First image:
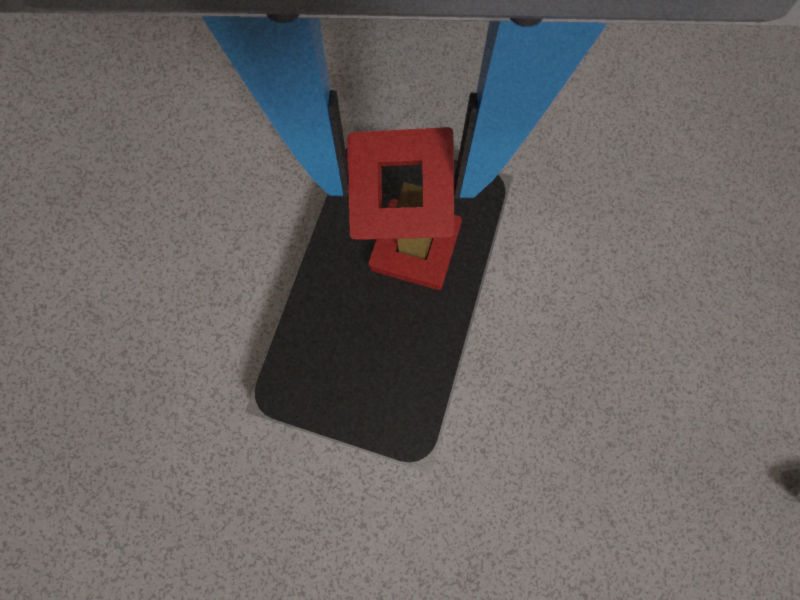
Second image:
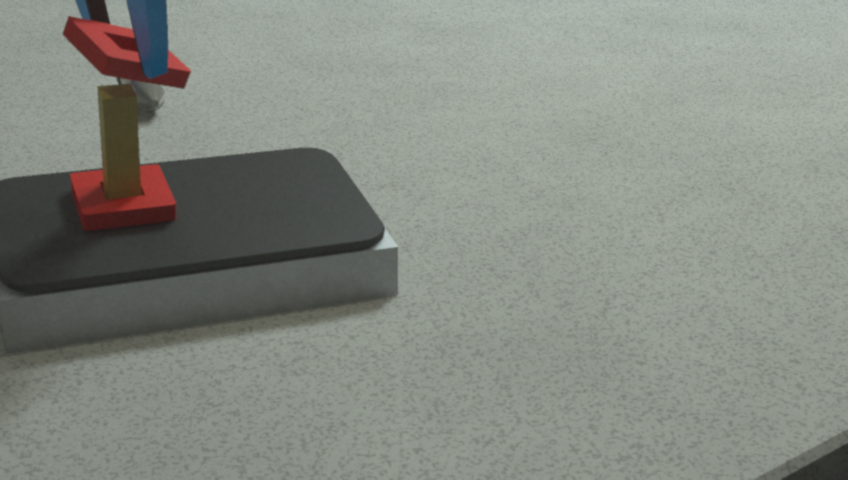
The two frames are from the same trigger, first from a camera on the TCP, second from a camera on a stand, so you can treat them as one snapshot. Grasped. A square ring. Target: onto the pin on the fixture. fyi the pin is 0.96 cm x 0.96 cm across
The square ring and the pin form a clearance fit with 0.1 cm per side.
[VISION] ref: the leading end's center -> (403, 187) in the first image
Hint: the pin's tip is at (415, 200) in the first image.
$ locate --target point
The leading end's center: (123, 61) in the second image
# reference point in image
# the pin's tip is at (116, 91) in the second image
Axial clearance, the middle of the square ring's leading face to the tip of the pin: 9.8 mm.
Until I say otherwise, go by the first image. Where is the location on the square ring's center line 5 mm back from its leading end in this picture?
(400, 184)
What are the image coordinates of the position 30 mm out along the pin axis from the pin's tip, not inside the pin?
(414, 139)
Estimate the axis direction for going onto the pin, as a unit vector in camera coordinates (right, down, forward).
[0.04, 0.24, 0.97]
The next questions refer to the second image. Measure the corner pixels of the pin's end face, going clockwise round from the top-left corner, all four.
(97, 85), (130, 83), (136, 96), (102, 99)
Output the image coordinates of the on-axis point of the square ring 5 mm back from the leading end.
(129, 45)
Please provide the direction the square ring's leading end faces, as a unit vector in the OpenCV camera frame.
[-0.40, 0.85, 0.33]
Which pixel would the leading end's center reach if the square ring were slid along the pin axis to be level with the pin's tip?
(125, 94)
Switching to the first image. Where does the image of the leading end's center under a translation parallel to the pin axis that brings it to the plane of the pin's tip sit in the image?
(404, 204)
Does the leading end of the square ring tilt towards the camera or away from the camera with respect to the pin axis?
Away
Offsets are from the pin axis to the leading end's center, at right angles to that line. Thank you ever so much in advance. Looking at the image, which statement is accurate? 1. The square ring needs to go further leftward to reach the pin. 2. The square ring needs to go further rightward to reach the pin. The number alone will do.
2
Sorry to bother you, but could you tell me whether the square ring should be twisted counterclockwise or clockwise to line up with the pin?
Clockwise
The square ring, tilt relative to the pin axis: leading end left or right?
Right
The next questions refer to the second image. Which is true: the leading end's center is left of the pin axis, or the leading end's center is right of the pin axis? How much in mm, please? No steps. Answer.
2 mm right
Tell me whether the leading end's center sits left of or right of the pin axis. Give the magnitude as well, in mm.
2 mm right
